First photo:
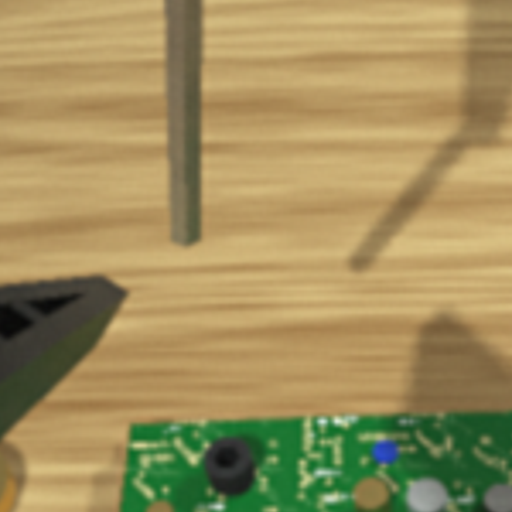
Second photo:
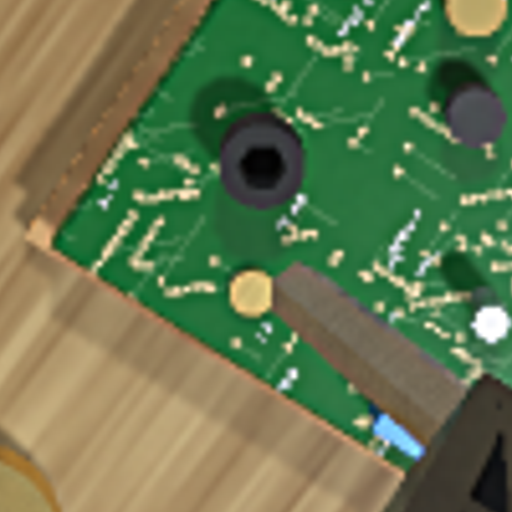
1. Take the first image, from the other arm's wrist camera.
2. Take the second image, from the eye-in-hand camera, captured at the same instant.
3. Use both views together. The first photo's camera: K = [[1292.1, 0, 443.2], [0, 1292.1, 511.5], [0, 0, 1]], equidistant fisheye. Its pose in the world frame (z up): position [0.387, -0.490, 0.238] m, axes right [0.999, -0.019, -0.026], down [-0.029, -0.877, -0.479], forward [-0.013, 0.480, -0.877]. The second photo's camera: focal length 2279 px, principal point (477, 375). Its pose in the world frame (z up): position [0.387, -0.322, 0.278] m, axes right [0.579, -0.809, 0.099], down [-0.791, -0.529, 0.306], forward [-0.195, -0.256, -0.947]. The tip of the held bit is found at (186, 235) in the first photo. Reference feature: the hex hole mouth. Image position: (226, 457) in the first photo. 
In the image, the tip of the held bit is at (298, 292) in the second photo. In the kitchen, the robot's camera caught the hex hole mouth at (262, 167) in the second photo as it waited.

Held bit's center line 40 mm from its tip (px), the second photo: (418, 393)
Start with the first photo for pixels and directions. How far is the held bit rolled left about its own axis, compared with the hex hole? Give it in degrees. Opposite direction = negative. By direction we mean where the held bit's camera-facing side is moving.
24
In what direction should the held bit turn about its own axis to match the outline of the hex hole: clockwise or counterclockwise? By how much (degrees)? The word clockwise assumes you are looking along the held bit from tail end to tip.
Counterclockwise, 24°
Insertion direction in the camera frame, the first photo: [0.03, 0.48, 0.88]
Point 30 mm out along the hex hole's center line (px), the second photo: (265, 231)
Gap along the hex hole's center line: 67.5 mm
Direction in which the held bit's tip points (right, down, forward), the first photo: [-0.16, 0.38, 0.91]
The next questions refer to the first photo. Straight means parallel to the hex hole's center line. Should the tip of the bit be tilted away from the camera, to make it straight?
No
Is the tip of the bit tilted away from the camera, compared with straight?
Yes
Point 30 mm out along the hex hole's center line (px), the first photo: (199, 372)
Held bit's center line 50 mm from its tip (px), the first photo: (183, 13)
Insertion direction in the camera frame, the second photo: [-0.10, -0.31, 0.95]
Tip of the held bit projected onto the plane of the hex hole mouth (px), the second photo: (283, 133)
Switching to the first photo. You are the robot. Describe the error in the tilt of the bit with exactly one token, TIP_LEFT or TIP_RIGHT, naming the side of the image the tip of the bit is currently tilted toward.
TIP_LEFT
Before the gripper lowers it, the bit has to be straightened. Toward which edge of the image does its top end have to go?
Left
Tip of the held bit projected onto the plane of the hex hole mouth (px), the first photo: (249, 455)
